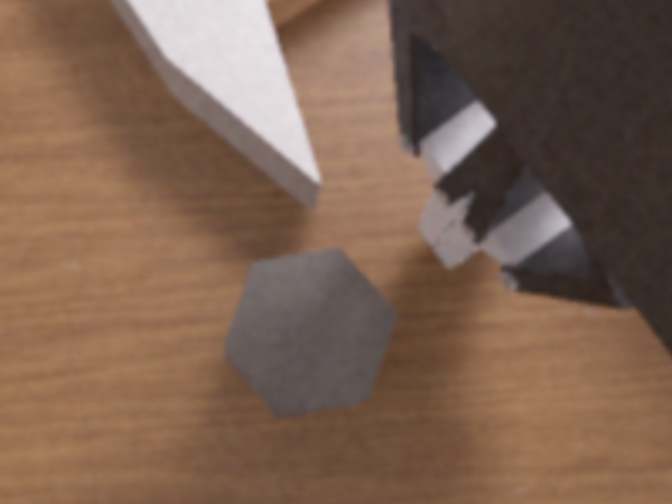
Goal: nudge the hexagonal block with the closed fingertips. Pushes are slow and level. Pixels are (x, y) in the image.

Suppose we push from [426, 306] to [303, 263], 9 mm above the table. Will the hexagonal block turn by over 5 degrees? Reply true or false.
true
